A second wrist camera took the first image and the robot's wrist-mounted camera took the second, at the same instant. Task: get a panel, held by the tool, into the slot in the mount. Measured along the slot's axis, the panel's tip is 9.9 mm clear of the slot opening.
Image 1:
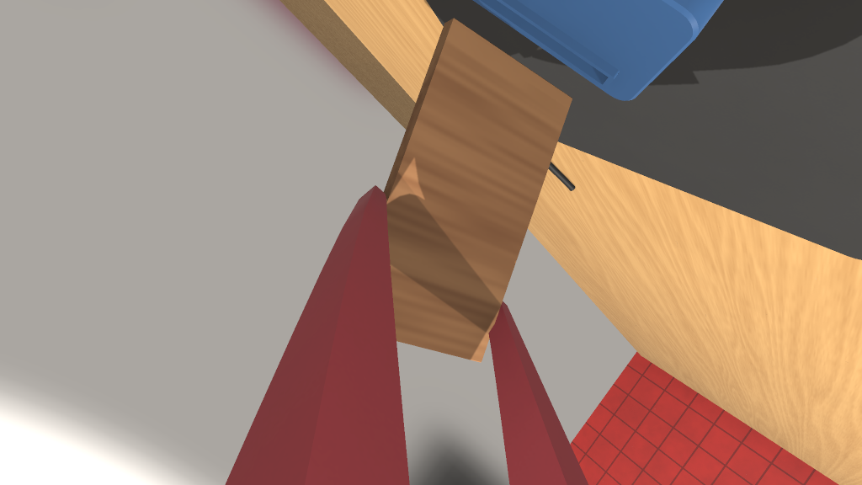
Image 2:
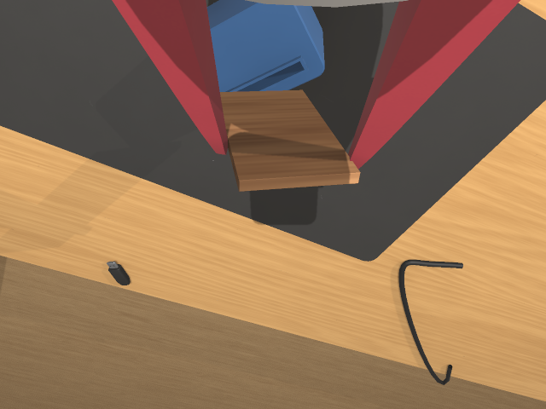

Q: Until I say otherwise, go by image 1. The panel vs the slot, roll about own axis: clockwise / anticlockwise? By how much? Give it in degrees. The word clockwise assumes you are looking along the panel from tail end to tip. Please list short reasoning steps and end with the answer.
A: Across its tip, its midline runs from x=449, y=19 to x=567, y=99
Matched to the slot, that would run from x=438, y=38 to x=588, y=87
So it's rolled about 32° clockwise
Final answer: 32° clockwise

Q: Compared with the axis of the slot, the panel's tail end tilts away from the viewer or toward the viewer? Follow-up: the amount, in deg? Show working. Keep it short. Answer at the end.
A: If it were straight, the panel would be seen about 67° from end-on
It's seen about 65° from end-on
Its tail end leans 67 - 65 = 2° toward the viewer, so its tip points away from the viewer
Final answer: 2° toward

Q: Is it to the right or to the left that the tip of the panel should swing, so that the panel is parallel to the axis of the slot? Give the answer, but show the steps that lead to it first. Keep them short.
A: Tip at x=512, y=62
50 mm back along its center line: x=449, y=241
If it were straight, that would be at x=399, y=214
The difference has a component of 55.8 px to the right
At about 3.86 px/mm, that's 55.8 / 3.86 = 14.5 mm
Its tail end leans asin(14.5 / 50) = 17° that way, so its tip points to the left
Final answer: Right

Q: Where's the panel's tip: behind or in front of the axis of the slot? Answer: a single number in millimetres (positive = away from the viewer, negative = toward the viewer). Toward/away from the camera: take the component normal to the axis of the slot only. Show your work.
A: Image 1: tip at x=512, y=62, slot at x=539, y=35
Image 2: tip at x=259, y=95, slot at x=263, y=83
Let g be the gap along the axis, d the offset away from image 1's camera, and s the offset to the right in image 1
s ≈ -1.3 mm
In image 1 it looks 9.0 mm out along the axis: 0.89 g + 0.45 d = 9.0
In image 2 it looks 5.6 mm out along the axis: 0.49 g + 0.77 d - 0.41 s = 5.6
Solving: g = 10.0 mm, d = 0.2 mm
Final answer: 0.2

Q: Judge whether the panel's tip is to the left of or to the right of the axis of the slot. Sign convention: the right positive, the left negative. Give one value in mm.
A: -1.3

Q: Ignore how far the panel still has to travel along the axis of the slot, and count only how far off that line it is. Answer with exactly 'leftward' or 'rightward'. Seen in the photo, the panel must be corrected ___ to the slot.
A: rightward

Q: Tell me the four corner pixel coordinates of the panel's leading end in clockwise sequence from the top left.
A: x=444, y=22, x=453, y=17, x=572, y=97, x=561, y=100

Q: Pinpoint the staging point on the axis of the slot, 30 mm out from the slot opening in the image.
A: x=471, y=126

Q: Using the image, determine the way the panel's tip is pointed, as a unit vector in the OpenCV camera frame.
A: [0.33, -0.94, 0.05]

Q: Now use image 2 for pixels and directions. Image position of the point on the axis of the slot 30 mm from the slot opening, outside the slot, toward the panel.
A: x=258, y=117

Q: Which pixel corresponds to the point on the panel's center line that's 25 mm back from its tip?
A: x=270, y=117

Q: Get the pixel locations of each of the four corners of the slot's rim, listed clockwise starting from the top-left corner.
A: x=225, y=96, x=299, y=61, x=304, y=69, x=230, y=104

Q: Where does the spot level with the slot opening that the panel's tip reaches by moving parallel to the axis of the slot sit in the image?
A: x=261, y=85

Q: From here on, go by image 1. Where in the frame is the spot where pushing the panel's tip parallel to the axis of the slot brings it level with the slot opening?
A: x=535, y=32
